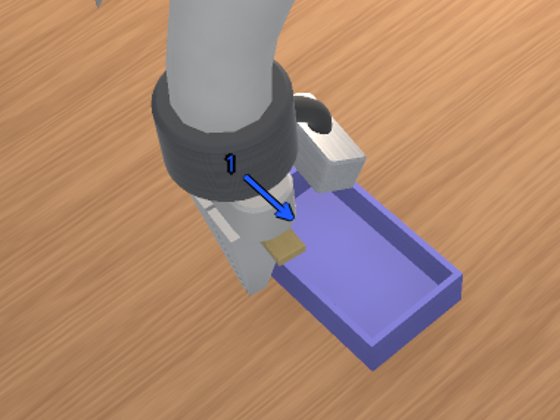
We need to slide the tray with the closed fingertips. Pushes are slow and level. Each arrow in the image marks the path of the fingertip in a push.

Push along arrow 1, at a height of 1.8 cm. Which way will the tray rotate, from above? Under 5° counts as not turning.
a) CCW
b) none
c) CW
b
